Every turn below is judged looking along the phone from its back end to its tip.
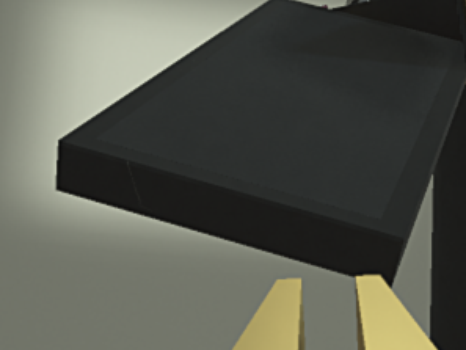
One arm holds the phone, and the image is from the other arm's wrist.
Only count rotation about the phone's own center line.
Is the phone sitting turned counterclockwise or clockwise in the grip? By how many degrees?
Counterclockwise, 25°
